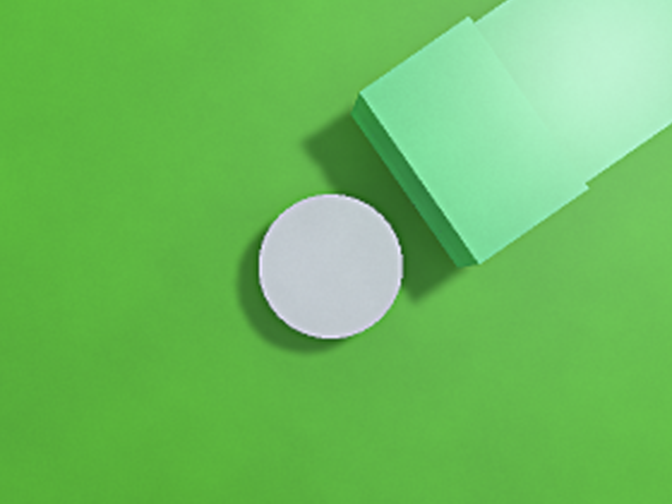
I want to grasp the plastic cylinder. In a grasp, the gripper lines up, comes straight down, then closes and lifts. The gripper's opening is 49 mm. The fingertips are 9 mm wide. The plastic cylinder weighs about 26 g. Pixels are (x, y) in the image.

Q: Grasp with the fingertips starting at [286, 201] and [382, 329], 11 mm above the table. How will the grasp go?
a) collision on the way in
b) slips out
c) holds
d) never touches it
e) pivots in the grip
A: c
